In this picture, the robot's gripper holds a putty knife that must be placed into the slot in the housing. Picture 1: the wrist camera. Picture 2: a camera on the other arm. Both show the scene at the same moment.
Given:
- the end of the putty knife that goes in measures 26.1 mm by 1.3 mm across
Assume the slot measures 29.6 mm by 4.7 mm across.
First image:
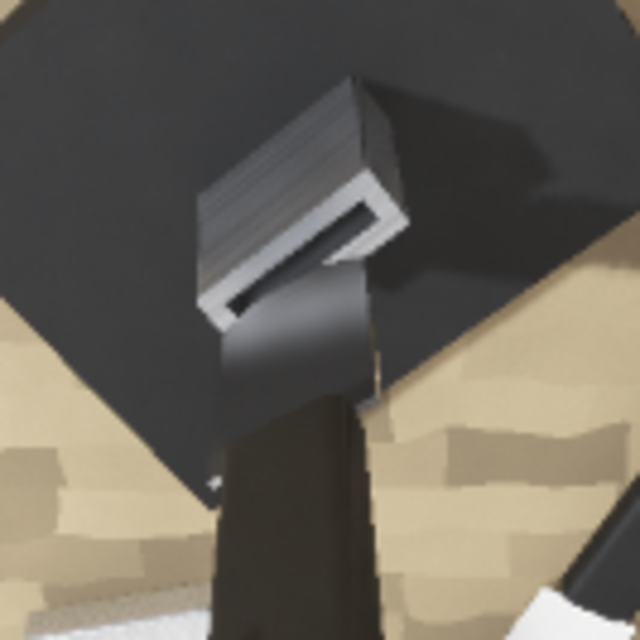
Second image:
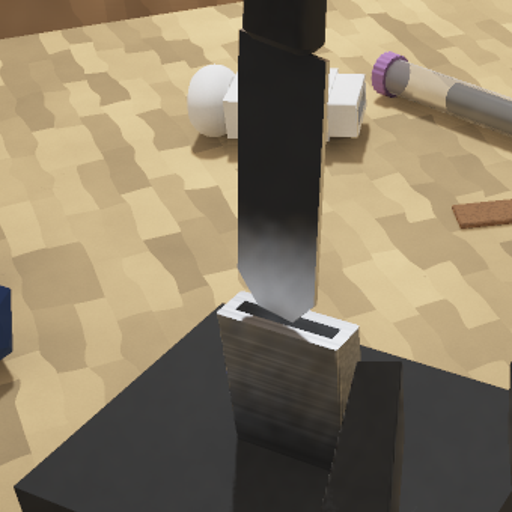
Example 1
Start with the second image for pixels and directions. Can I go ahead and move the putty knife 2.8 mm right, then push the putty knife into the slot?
Not yet. Swing the putty knife's rear end 7° left and 3° toward the camera, pivoting on its tip. Turn it 10° counterclockwise, as seen from its rear end. Then make that move, and guide it straight in.
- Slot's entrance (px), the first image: (300, 262)
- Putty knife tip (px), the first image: (293, 282)
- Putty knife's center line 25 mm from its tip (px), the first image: (294, 332)
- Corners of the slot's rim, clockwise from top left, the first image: (224, 304), (362, 198), (380, 220), (241, 324)
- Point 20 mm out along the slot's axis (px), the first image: (304, 317)
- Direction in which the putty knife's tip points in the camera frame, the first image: [0.00, -0.54, 0.84]
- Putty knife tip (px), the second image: (275, 313)
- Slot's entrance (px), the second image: (287, 319)
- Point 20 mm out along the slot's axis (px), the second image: (280, 253)
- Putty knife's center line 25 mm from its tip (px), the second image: (278, 226)
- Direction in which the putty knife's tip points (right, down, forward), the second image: [-0.12, 0.81, 0.57]
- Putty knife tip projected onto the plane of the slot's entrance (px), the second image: (276, 319)
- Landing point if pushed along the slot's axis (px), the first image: (293, 277)
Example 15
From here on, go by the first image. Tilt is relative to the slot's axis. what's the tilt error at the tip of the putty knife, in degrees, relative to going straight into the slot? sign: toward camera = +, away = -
-8°
